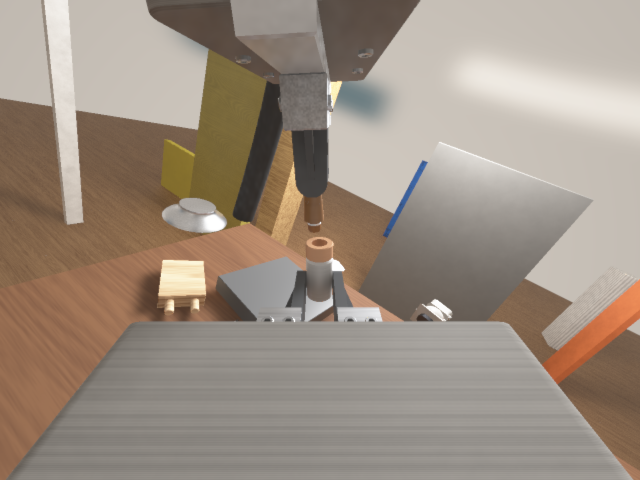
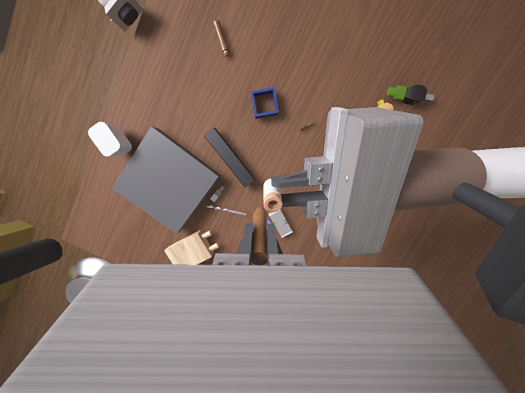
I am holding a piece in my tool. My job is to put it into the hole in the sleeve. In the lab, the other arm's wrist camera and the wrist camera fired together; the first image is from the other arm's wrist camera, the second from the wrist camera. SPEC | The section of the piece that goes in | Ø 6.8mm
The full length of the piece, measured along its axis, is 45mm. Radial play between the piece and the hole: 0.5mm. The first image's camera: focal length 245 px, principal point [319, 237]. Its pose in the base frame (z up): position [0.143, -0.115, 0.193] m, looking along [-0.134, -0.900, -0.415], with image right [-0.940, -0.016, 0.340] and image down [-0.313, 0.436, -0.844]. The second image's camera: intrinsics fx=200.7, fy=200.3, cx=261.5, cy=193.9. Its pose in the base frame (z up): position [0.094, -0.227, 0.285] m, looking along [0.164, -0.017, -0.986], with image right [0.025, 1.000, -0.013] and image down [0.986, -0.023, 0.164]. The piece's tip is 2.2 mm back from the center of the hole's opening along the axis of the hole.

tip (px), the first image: [314, 230]
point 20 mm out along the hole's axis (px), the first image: [319, 203]
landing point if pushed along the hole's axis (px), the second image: [260, 208]
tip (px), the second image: [260, 210]
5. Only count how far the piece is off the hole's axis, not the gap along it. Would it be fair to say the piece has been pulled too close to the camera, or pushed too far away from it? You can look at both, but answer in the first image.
pushed
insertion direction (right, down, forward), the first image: [0.00, 0.90, 0.44]
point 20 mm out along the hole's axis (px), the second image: [274, 221]
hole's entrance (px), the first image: [319, 242]
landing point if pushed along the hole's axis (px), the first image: [314, 234]
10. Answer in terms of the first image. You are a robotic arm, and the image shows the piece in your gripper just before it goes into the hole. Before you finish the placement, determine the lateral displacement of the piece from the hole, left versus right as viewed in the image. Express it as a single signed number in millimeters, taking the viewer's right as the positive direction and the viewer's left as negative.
-2 mm
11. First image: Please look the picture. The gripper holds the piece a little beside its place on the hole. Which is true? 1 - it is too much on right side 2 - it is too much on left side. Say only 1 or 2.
2
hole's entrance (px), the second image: [273, 205]
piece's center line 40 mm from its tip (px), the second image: [259, 251]
